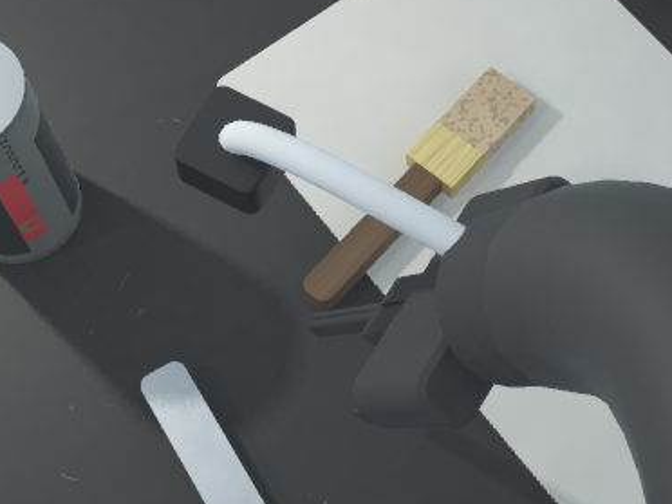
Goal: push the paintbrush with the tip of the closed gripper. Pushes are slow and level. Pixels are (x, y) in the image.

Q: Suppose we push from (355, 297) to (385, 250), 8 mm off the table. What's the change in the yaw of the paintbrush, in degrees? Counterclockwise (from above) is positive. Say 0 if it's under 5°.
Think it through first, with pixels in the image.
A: In the image, it goes mostly up.
The center of mass is at (427, 178).
The push's line passes through the center of mass.
Pushing up, through the center of mass, slides it with almost no turn.
Answer: 0
